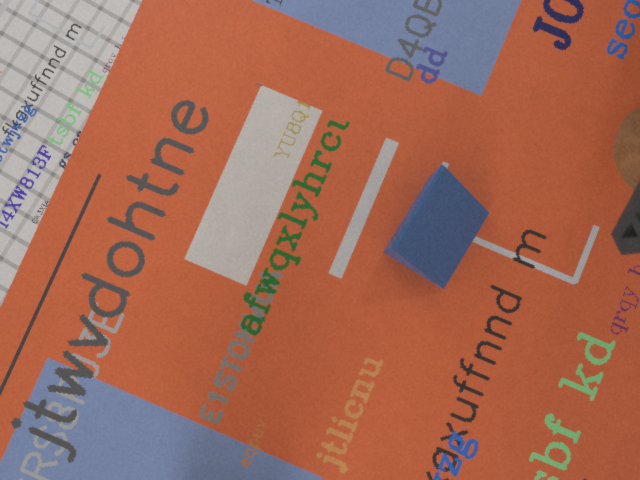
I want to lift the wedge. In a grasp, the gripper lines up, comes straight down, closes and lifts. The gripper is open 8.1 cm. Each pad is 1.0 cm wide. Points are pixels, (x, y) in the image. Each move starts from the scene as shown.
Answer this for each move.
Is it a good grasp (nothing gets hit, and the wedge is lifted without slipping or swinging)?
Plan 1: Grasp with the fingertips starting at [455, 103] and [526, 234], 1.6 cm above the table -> No.
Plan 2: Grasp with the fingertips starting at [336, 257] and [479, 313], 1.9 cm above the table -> No.
